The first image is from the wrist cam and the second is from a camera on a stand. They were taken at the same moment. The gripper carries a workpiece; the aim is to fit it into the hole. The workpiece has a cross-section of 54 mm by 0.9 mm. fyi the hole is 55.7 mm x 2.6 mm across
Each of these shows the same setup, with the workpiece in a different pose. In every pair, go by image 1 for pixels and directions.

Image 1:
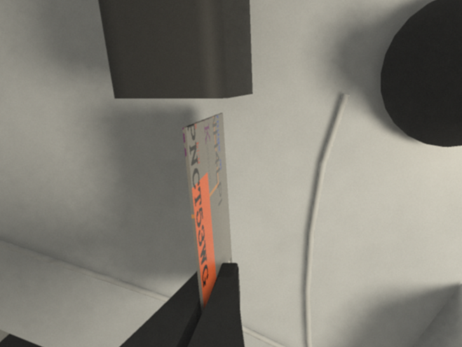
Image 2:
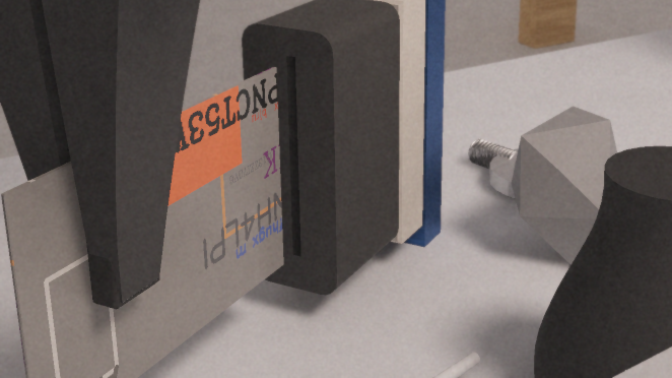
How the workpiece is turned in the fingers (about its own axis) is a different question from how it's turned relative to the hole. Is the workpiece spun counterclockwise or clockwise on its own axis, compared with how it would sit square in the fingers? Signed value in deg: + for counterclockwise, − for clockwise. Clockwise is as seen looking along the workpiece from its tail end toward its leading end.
0

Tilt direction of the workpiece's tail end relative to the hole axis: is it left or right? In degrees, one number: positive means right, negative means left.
0

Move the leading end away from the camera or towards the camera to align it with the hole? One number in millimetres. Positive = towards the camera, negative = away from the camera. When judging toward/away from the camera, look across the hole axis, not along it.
0.0

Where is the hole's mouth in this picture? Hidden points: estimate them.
(205, 95)

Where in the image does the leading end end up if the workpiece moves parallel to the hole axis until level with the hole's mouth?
(205, 95)

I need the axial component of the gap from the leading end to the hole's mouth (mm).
7.0 mm

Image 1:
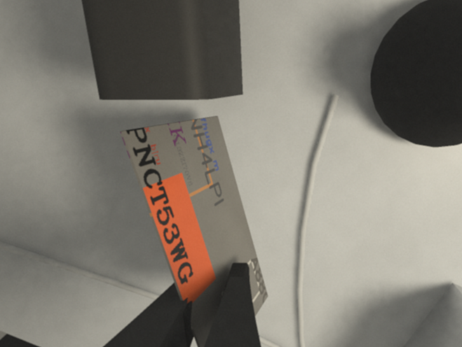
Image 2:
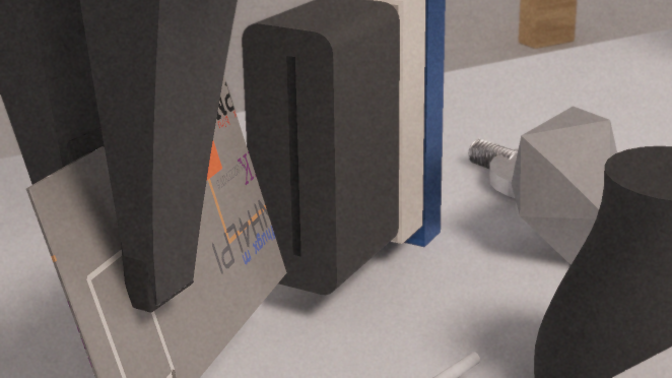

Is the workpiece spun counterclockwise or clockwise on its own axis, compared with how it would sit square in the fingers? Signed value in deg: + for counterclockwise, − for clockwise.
18

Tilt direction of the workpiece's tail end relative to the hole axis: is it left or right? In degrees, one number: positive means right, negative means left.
12

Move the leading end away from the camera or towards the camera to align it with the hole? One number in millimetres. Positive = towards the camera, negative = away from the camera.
4.7

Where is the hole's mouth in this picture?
(193, 96)

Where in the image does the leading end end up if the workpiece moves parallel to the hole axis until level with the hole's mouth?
(176, 96)

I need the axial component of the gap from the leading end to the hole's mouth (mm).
8.3 mm

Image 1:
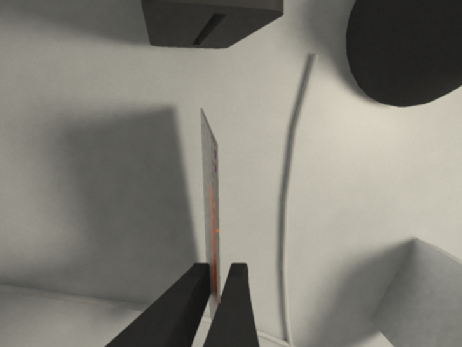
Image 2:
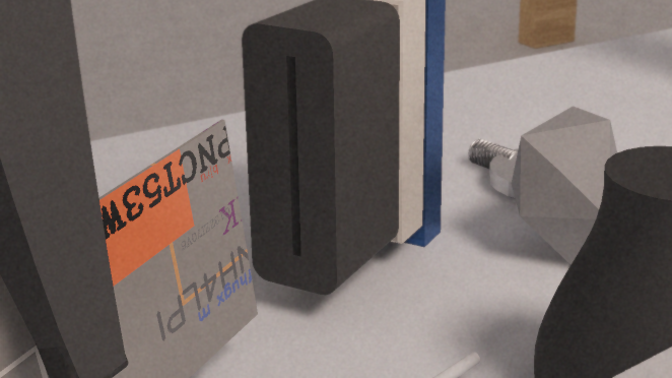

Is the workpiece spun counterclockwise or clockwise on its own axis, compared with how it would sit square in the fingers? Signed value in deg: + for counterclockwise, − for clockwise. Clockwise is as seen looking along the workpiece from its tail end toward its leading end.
-16

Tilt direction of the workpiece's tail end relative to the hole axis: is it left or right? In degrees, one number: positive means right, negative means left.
-3

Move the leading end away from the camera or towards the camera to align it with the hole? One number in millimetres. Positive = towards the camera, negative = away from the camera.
7.3

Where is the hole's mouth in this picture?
(204, 33)

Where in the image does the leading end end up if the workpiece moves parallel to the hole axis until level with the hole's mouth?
(200, 37)

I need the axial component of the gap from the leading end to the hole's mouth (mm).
23.8 mm
